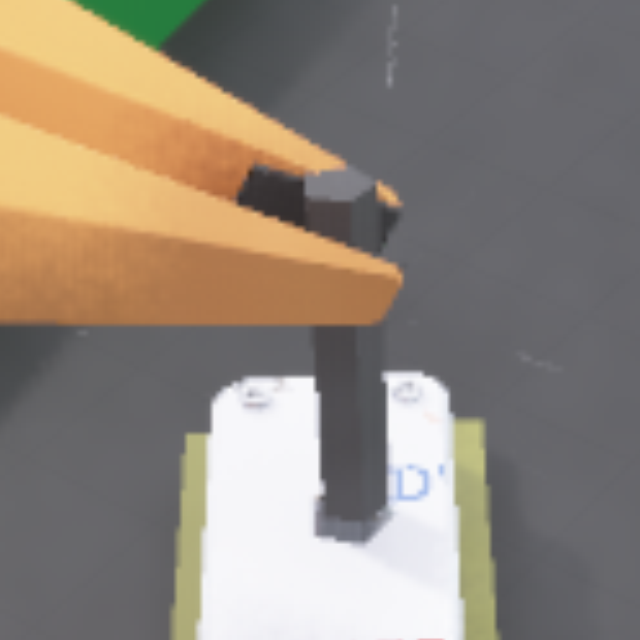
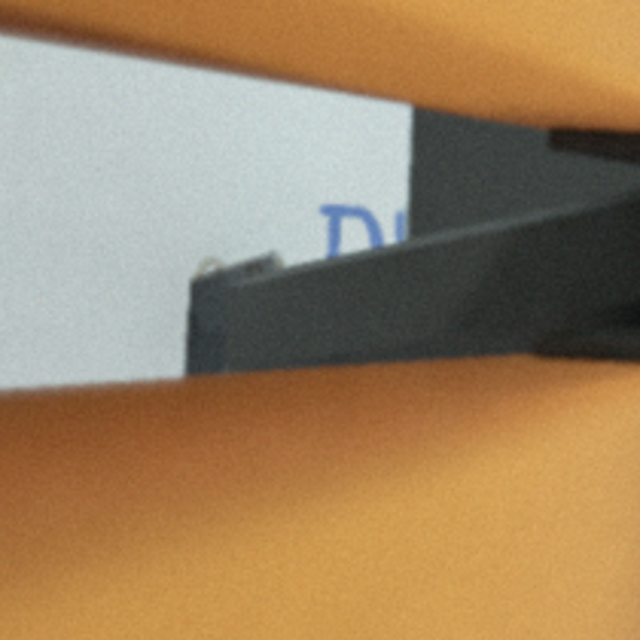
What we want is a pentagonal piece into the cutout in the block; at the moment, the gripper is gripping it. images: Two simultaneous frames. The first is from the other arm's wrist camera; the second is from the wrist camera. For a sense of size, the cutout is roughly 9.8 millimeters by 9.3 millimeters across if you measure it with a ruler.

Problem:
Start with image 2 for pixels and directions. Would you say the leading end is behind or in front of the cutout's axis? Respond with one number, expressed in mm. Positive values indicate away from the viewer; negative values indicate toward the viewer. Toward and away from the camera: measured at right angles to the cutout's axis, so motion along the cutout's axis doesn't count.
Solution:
0.5
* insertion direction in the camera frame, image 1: [-0.06, 0.82, 0.58]
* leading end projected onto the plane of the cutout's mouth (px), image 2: [257, 330]
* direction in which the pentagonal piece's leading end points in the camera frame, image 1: [-0.03, 0.88, 0.48]
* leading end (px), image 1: [353, 502]
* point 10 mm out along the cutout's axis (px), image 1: [347, 454]
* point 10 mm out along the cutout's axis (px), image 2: [351, 332]
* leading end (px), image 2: [276, 330]

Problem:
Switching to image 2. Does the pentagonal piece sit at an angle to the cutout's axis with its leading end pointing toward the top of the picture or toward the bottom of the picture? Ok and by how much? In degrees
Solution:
down, 7.0 degrees

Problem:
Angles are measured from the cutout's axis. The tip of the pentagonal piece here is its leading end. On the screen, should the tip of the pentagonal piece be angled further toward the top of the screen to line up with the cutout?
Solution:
Yes
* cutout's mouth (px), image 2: [250, 331]
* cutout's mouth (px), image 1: [349, 515]
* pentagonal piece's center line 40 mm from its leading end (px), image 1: [339, 218]
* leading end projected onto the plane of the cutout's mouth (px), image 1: [354, 515]
